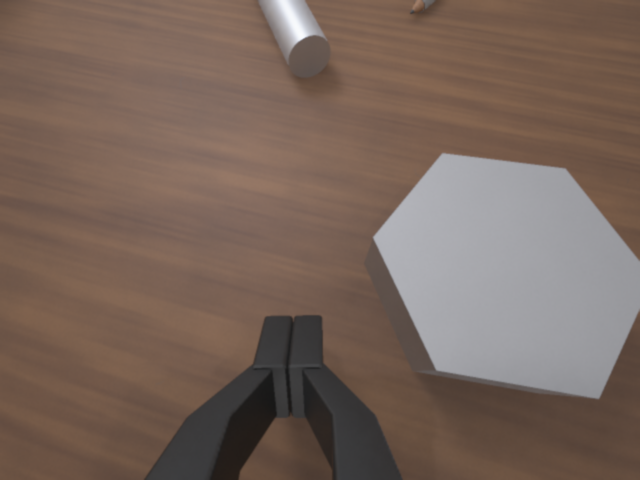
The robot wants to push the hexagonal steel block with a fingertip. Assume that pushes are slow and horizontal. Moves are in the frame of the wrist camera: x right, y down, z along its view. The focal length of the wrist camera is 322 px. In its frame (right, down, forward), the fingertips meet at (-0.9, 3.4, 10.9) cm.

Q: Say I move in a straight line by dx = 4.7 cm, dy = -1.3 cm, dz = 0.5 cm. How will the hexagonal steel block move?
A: It slides along with almost no turn.
